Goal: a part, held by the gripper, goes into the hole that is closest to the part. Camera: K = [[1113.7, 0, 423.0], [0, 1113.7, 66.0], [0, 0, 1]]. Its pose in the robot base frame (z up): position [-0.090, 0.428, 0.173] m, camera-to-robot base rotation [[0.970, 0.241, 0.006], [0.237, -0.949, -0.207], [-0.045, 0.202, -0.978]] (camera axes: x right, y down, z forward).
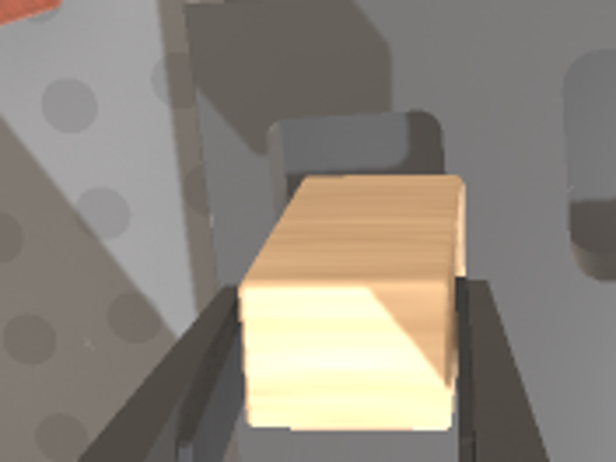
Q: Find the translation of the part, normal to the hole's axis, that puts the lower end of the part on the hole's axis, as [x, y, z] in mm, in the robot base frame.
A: [-5.4, -0.1, 0.0]
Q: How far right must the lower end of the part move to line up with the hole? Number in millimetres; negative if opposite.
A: -5
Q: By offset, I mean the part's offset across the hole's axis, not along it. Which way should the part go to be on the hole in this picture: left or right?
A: left
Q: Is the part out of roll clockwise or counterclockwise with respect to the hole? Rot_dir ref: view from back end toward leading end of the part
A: Clockwise
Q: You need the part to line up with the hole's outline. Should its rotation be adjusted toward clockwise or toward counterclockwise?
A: It should be adjusted toward counterclockwise.
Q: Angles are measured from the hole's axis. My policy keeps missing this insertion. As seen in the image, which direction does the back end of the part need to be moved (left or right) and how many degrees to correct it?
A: Right, 2 degrees
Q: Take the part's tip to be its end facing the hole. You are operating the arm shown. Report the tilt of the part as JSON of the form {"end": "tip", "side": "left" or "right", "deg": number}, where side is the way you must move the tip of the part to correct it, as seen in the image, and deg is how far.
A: {"end": "tip", "side": "left", "deg": 2}
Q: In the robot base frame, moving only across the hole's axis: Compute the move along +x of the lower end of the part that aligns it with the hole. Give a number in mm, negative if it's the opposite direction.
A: -5
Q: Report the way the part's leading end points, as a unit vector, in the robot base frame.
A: [0.03, 0.00, -1.00]
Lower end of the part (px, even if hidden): (384, 232)
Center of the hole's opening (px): (358, 183)
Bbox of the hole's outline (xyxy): [264, 109, 450, 254]
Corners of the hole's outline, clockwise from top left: (264, 120), (440, 109), (450, 244), (278, 254)
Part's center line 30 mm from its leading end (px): (353, 329)
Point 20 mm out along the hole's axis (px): (342, 229)
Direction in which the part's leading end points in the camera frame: [0.07, -0.20, 0.98]
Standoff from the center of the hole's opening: 18 mm
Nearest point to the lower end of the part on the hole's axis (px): (344, 223)
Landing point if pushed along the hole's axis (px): (393, 191)
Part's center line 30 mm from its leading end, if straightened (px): (362, 330)
